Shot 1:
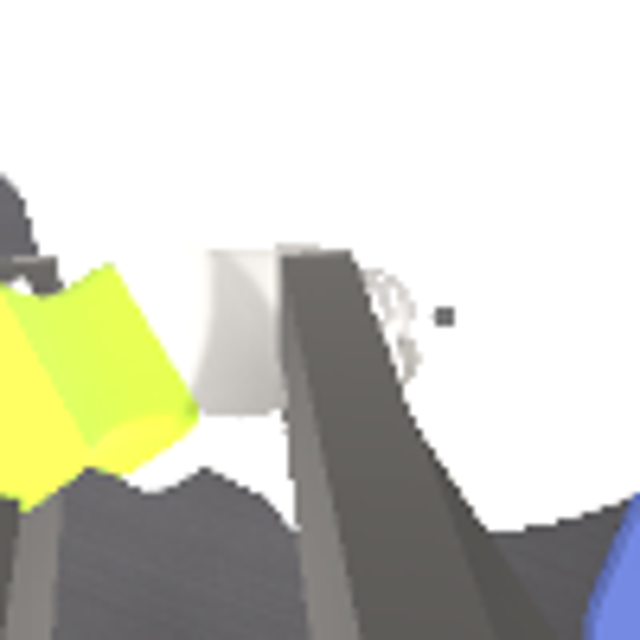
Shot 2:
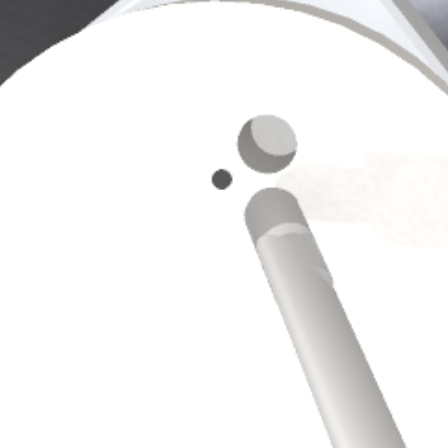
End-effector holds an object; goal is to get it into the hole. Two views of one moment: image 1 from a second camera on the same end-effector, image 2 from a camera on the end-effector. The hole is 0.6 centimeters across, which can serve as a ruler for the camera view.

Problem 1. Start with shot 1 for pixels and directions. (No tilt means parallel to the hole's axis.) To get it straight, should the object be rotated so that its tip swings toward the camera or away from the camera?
Toward the camera
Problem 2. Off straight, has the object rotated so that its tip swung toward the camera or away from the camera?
Away from the camera
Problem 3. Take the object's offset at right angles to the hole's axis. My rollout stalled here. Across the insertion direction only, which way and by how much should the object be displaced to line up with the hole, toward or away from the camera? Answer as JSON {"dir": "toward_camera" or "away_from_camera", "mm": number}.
{"dir": "away_from_camera", "mm": 5.6}
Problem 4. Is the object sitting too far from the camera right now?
No
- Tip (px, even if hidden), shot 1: (382, 306)
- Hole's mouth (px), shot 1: (382, 359)
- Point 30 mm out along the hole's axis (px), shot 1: (447, 602)
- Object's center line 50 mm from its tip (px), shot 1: (176, 353)
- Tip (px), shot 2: (268, 206)
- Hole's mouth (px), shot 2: (267, 144)
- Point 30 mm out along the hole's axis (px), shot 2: (222, 205)
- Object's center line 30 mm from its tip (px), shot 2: (354, 409)
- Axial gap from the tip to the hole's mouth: 3.0 mm
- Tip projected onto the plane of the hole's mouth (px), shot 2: (272, 199)
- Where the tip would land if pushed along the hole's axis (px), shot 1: (377, 288)
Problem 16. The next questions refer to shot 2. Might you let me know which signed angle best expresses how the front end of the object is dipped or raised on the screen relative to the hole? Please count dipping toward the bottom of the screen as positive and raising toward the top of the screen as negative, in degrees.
-22°
